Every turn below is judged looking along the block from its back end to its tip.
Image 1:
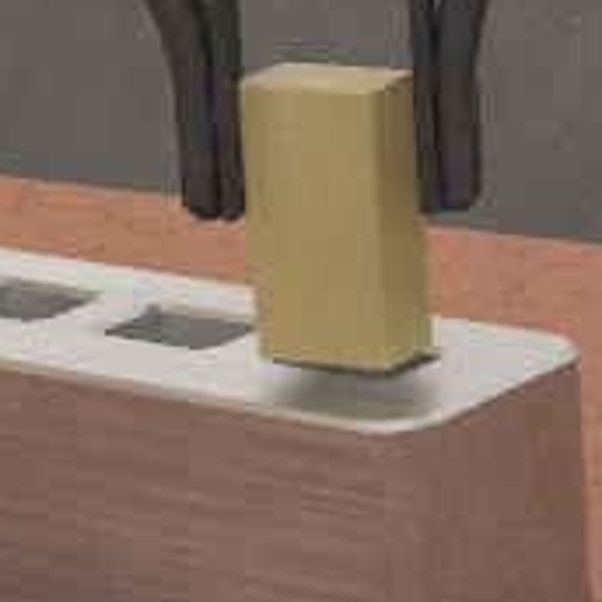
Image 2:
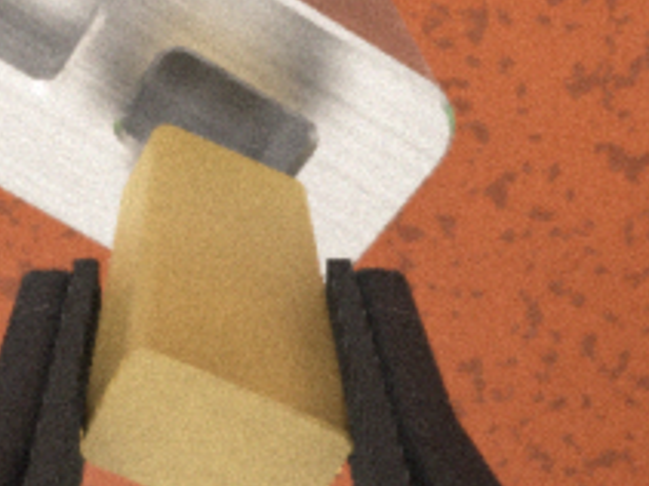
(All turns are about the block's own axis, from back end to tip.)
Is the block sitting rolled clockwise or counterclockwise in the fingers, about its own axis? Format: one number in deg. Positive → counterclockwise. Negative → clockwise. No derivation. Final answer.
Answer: -26
